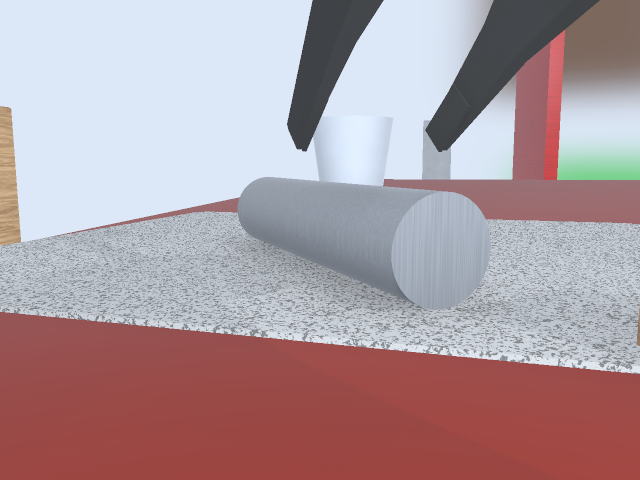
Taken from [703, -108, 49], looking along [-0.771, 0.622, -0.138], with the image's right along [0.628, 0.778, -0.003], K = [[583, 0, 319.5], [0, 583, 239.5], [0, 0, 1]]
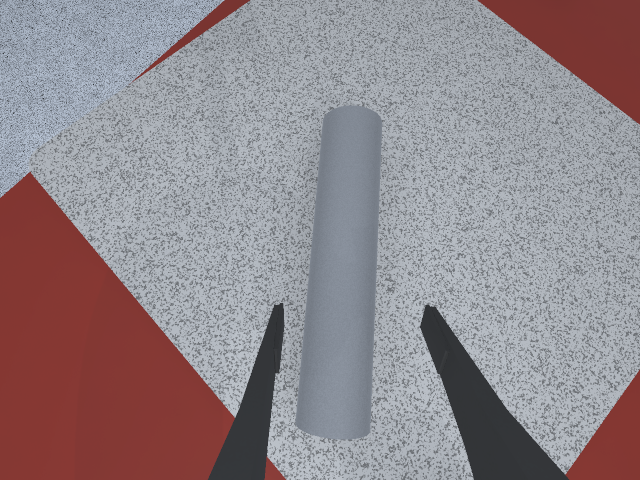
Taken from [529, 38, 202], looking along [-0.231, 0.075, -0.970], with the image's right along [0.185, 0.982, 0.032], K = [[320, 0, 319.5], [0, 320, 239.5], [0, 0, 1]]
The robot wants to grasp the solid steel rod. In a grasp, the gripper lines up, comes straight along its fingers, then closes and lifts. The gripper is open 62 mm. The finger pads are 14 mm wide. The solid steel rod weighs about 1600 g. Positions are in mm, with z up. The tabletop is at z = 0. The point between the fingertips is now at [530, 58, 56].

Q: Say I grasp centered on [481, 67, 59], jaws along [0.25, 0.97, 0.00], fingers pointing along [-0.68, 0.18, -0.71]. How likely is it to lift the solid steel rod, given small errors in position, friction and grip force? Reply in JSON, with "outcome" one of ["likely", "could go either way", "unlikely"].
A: {"outcome": "unlikely"}
